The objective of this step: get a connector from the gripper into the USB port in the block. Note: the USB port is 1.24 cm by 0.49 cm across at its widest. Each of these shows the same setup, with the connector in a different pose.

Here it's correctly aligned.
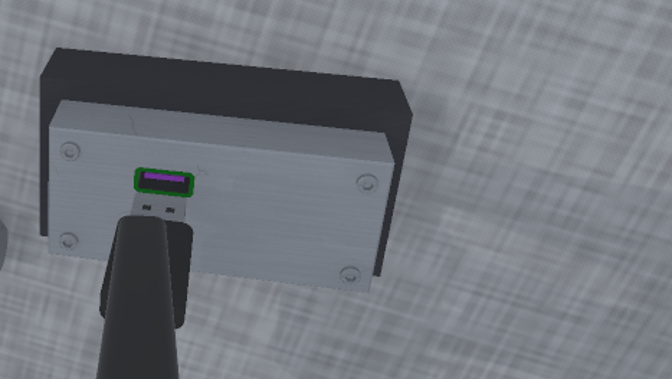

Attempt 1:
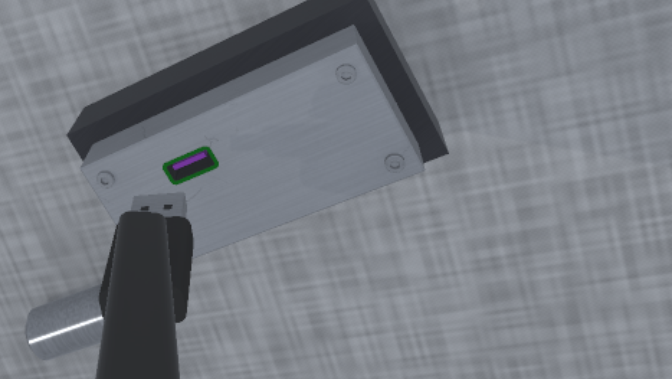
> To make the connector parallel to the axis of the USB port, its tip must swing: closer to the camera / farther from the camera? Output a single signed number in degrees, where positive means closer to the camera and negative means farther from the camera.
-1
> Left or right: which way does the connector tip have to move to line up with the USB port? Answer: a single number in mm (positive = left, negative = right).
-4.3
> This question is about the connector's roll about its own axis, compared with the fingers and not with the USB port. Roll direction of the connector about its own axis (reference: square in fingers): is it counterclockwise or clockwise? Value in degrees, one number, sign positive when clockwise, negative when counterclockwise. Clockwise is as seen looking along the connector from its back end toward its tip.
-13
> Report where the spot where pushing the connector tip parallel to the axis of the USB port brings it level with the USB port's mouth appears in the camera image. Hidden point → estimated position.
[178, 149]

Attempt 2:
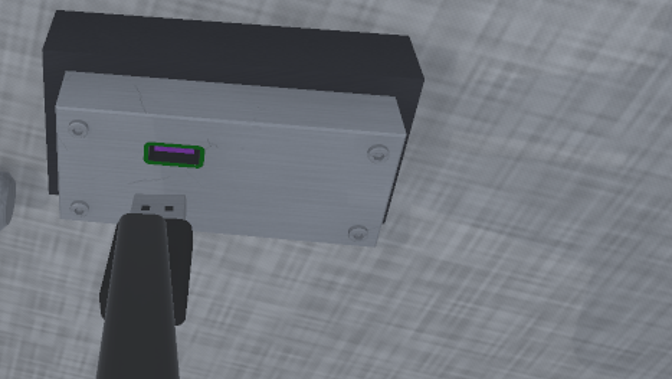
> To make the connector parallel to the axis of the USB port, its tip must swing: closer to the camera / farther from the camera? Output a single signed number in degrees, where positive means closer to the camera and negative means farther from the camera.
10
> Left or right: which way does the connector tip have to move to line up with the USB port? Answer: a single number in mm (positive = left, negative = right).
-2.2
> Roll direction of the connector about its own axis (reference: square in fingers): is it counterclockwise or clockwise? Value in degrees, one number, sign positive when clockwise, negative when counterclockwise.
-7
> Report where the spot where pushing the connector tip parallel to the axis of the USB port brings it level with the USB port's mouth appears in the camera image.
[163, 168]

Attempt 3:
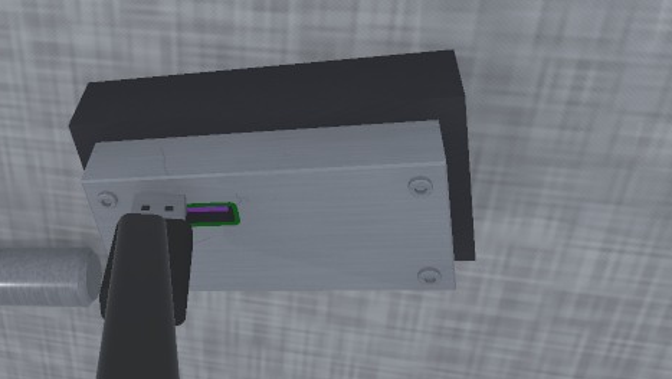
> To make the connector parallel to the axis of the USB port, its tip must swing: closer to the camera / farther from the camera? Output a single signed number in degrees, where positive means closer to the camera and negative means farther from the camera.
10
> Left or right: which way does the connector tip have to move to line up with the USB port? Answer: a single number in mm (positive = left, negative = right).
-11.3
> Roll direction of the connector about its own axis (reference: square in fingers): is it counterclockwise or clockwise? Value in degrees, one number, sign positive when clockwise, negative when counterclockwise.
-6
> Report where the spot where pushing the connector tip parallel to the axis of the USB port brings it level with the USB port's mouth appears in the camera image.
[161, 199]
